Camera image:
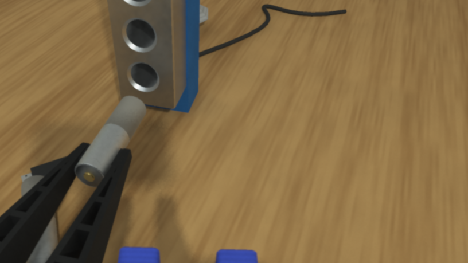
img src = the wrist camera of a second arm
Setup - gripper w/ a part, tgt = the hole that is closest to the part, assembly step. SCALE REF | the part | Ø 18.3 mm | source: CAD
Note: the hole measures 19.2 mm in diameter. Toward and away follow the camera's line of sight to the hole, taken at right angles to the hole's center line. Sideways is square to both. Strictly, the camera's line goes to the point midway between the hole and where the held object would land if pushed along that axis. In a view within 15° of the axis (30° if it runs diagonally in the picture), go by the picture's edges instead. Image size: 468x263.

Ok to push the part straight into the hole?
No. Move the part 5.3 mm left and 9.0 mm closer to the camera. Then guide it straight in.
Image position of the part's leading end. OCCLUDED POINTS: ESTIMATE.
(133, 107)
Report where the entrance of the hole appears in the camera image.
(143, 77)
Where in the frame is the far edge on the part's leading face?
(127, 115)
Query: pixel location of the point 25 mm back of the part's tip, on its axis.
(118, 130)
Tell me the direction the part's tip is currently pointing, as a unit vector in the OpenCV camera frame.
[0.28, -0.64, 0.71]
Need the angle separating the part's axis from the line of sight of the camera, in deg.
43
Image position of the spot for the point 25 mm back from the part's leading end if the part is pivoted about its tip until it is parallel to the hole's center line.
(118, 130)
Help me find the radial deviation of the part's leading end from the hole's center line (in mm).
10.4
